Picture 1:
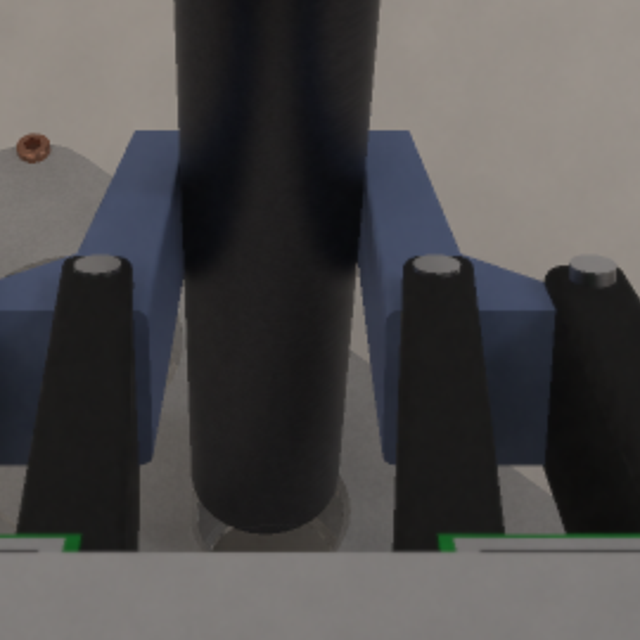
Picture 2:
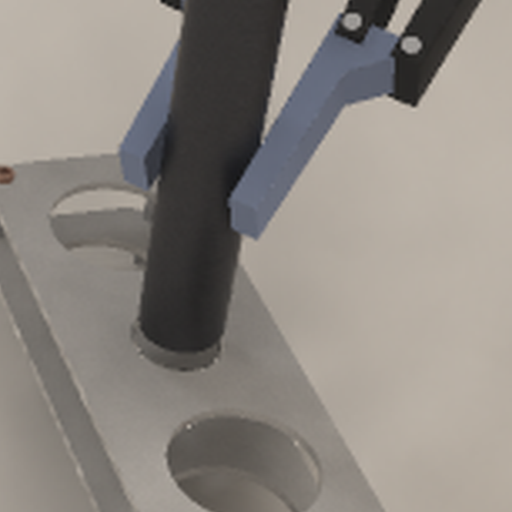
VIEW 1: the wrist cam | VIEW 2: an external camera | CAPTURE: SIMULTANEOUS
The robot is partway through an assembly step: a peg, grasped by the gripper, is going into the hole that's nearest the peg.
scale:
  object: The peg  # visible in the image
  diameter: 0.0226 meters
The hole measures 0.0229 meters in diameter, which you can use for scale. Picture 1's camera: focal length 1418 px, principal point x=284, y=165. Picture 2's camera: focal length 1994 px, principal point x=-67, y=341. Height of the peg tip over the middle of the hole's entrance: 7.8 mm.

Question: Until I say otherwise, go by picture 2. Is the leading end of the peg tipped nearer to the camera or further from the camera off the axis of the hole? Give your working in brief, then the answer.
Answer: If it were straight, the peg would be seen about 49° from end-on
It's seen about 46° from end-on
Its top leans 49 - 46 = 3° nearer to the camera, so its leading end points further from the camera
Answer: further
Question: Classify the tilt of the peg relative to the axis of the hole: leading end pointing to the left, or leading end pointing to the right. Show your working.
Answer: Leading end at x=181, y=321
50 mm back along its center line: x=206, y=174
If it were straight, that would be at x=217, y=169
The difference has a component of 9.4 px to the left
At about 4.18 px/mm, that's 9.4 / 4.18 = 2.2 mm
Its top leans asin(2.2 / 50) = 3° that way, so its leading end points to the right
Answer: right
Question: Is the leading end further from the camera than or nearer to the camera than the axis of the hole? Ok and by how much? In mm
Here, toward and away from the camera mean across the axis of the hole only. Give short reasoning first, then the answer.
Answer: Picture 2: leading end at x=181, y=321, hole at x=177, y=337
Picture 1: leading end at x=265, y=469, hole at x=270, y=508
Let g be the gap along the axis, d the offset away from picture 2's camera, and s the offset to the right in picture 2
s ≈ -0.1 mm
In picture 2 it looks 4.2 mm out along the axis: 0.75 g + 0.66 d = 4.2
In picture 1 it looks 5.9 mm out along the axis: 0.48 g - 0.84 d - 0.26 s = 5.9
Solving: g = 7.8 mm, d = -2.5 mm
Answer: nearer, 2.5 mm
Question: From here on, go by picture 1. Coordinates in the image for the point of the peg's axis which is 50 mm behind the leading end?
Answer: x=270, y=246
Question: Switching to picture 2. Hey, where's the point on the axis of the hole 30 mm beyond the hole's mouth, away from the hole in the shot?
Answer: x=198, y=250
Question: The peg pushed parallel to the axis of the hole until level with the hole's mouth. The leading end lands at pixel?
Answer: x=176, y=343
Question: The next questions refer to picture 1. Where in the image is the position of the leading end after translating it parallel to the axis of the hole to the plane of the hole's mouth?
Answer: x=265, y=495
